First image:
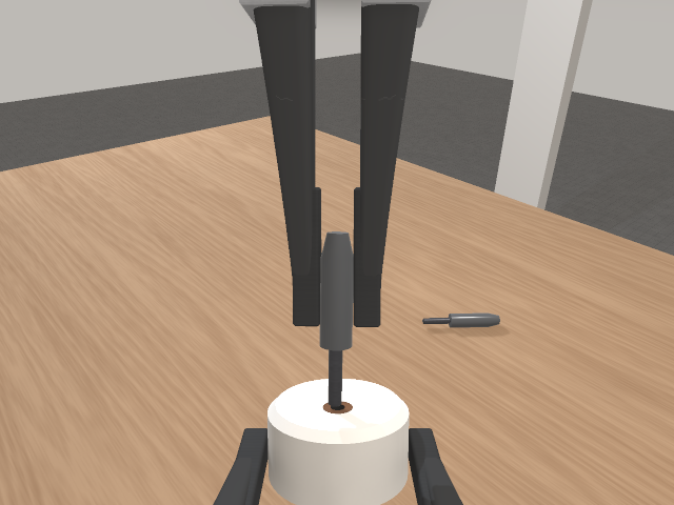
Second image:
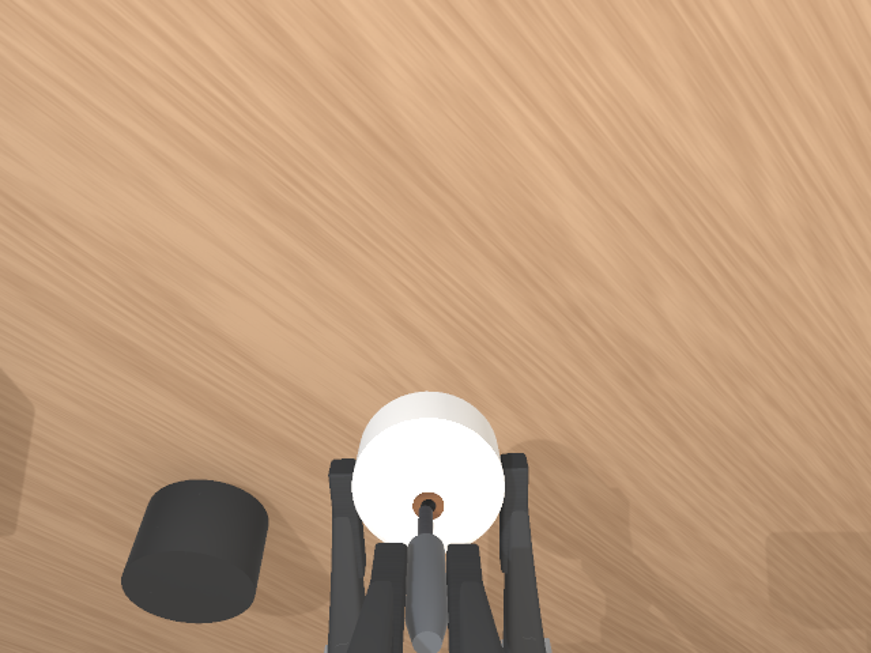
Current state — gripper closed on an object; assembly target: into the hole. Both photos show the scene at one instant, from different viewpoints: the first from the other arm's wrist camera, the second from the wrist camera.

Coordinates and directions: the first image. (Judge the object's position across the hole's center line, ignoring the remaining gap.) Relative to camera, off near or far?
Near
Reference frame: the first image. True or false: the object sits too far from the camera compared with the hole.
False
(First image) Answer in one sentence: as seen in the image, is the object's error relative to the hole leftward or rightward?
Its error is leftward.
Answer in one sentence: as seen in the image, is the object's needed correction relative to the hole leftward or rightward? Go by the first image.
Its needed correction is rightward.
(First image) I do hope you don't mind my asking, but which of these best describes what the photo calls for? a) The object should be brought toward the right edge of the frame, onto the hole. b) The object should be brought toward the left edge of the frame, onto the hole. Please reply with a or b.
a
